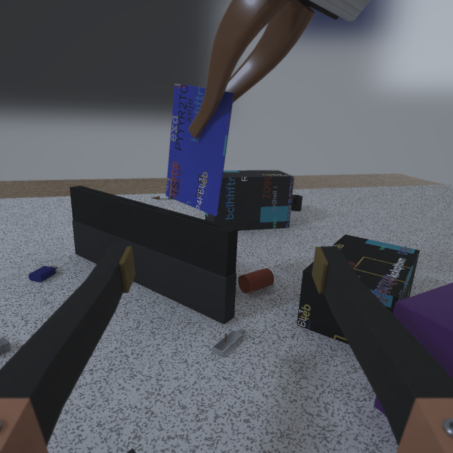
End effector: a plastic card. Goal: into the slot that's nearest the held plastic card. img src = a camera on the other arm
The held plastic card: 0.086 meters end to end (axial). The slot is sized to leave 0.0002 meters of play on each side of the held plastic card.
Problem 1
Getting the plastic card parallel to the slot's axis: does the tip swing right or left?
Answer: right
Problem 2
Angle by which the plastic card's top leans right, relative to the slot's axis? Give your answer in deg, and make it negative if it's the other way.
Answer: 5
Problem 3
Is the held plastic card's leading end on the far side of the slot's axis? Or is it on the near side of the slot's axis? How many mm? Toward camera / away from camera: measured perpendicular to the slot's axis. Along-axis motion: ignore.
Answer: Can't tell exactly from this view: probably between 13.0 mm to the near side and 2.0 mm to the near side. I'd look again from closer, or from another side.
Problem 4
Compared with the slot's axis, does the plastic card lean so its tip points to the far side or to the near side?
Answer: far side
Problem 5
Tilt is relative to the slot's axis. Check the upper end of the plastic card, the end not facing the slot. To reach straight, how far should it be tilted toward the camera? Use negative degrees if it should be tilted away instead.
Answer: -4°
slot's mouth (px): (193, 219)
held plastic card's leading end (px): (190, 205)
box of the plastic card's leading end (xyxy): [166, 196, 215, 216]
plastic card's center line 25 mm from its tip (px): (193, 174)
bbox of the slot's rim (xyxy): [169, 212, 219, 226]
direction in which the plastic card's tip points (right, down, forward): [-0.14, 0.92, 0.36]
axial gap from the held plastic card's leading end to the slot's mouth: 12.0 mm
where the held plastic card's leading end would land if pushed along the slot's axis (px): (189, 220)
